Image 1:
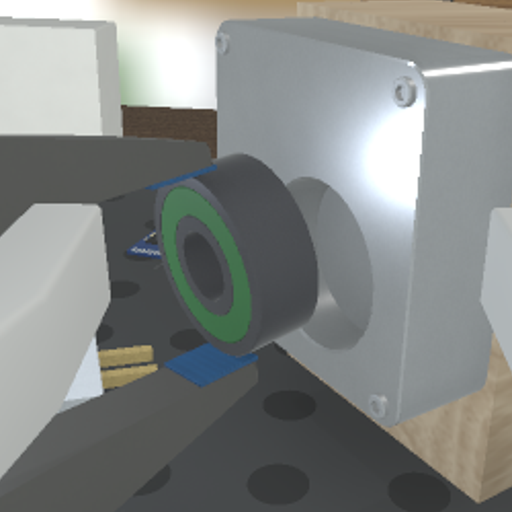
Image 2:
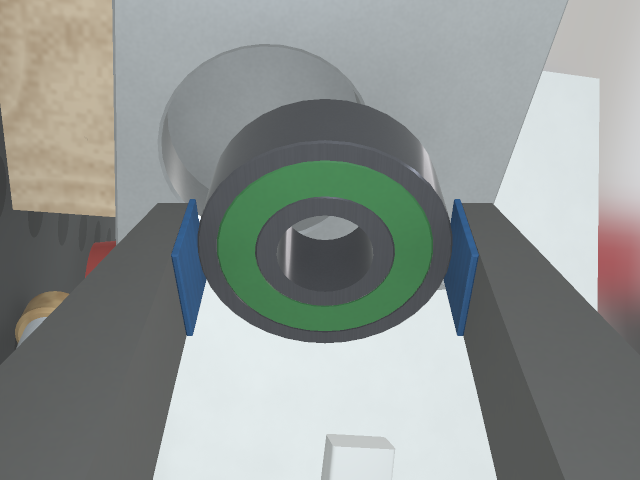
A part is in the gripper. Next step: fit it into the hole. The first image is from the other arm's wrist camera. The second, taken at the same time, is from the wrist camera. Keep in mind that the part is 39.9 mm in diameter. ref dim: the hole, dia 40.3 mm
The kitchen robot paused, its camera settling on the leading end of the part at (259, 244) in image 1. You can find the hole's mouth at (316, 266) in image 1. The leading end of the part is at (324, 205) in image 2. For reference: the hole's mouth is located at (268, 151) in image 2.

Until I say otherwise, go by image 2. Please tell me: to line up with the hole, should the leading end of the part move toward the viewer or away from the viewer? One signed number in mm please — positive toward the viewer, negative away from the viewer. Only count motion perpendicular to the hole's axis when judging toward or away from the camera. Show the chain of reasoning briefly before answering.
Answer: Image 2: leading end at (324, 205), hole at (268, 151)
Image 1: leading end at (259, 244), hole at (316, 266)
Let g be the gap along the axis, d the offset away from image 2's camera, and s the offset to the right in image 2
s ≈ 8.4 mm
In image 2 it looks 10.4 mm out along the axis: 0.43 g + 0.9 d - 0.07 s = 10.4
In image 1 it looks 10.7 mm out along the axis: 0.84 g - 0.53 d - 0.1 s = 10.7
Solving: g = 16.5 mm, d = 4.3 mm
Answer: 4.3

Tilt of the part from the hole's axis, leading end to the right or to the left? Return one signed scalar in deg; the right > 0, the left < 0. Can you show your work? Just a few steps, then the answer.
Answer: Leading end at (324, 205)
10 mm back along its center line: (324, 239)
If it were straight, that would be at (333, 236)
The difference has a component of 8.4 px to the left
At about 6.16 px/mm, that's 8.4 / 6.16 = 1.4 mm
Its tail end leans asin(1.4 / 10) = 8° that way, so its leading end points to the right
Answer: 8

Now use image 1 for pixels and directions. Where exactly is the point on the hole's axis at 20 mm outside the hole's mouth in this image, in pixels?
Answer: (241, 284)

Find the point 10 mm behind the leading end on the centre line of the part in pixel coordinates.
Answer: (220, 259)

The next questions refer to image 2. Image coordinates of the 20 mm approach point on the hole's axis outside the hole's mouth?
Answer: (274, 204)

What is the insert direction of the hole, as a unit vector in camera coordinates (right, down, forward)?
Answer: [-0.13, -0.55, 0.83]

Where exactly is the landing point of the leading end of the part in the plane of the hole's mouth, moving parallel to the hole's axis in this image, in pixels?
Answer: (314, 163)

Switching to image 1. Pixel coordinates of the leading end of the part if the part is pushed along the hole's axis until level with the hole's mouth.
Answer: (322, 230)
